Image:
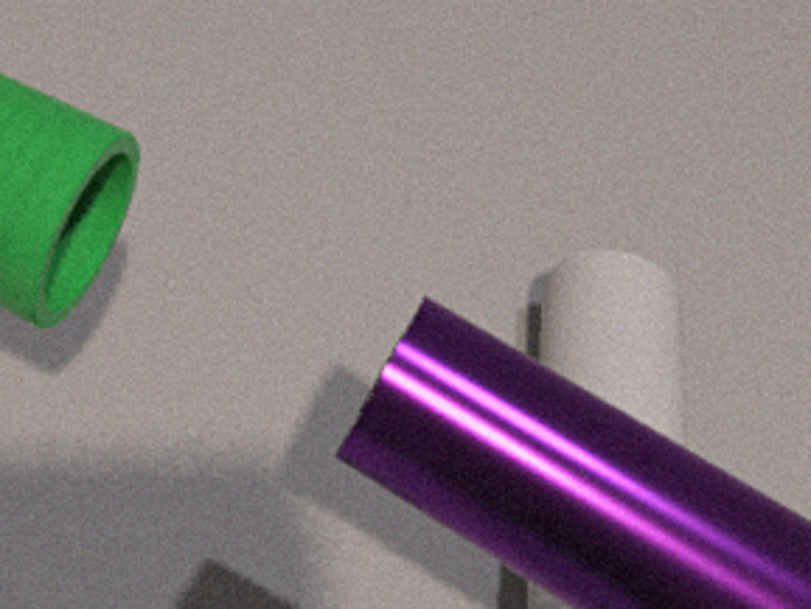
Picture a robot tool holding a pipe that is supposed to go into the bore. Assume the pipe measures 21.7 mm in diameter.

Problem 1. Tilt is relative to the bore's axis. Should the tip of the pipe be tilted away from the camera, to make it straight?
Yes

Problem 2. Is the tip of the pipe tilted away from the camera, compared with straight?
No

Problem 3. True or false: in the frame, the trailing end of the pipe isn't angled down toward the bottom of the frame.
False
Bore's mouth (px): (89, 231)
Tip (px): (380, 375)
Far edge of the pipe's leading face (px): (379, 373)
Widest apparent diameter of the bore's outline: 173 px
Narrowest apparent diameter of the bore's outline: 49 px
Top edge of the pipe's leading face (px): (425, 294)
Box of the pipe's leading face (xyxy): [334, 295, 424, 456]
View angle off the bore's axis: 74°
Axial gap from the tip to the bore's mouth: 39.1 mm
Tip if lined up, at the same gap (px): (379, 376)
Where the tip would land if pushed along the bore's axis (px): (90, 230)
